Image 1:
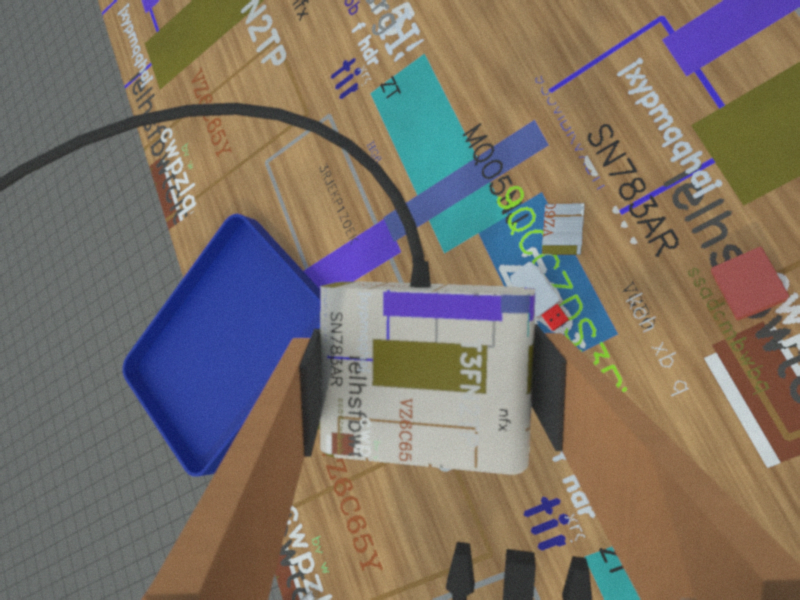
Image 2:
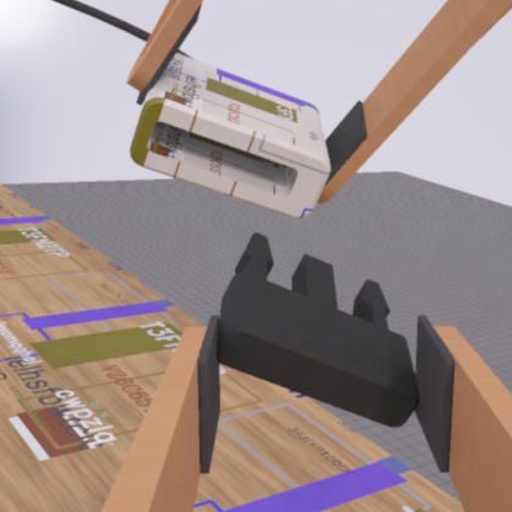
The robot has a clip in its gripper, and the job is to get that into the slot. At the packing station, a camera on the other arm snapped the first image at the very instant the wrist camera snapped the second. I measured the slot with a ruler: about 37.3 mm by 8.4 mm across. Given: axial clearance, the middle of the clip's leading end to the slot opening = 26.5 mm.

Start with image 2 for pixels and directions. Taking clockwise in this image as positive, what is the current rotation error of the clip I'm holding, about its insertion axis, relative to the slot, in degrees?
+3.9°
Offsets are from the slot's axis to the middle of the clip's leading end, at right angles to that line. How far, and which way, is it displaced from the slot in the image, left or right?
19.9 mm right
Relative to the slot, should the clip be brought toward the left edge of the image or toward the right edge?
It should be brought toward the left edge.
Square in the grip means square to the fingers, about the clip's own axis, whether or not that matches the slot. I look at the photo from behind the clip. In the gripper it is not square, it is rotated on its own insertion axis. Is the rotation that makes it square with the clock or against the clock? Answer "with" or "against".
against
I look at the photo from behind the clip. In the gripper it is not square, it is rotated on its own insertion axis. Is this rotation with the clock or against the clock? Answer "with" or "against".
with
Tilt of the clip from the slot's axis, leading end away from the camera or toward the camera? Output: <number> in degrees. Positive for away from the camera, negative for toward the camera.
+1.3
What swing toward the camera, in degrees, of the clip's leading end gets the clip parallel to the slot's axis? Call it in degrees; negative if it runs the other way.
+1.3
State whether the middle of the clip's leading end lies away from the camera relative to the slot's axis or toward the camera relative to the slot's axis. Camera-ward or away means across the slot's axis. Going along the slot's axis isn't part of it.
away
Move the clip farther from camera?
No
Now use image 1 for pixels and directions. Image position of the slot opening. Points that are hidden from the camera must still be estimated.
(417, 452)
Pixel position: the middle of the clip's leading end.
(520, 555)
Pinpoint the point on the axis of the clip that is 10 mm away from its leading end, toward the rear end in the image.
(517, 594)
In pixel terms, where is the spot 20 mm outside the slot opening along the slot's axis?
(416, 532)
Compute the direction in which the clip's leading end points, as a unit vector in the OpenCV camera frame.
[0.05, -0.99, -0.11]
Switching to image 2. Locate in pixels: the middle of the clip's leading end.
(312, 270)
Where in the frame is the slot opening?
(223, 160)
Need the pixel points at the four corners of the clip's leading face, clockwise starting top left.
(254, 231), (380, 284), (366, 306), (241, 255)
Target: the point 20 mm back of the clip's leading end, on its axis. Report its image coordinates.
(315, 316)
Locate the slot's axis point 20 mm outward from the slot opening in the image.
(221, 194)
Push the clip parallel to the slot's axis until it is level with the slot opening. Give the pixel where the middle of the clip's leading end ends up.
(305, 218)
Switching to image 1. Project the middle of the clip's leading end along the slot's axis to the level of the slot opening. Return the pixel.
(524, 451)
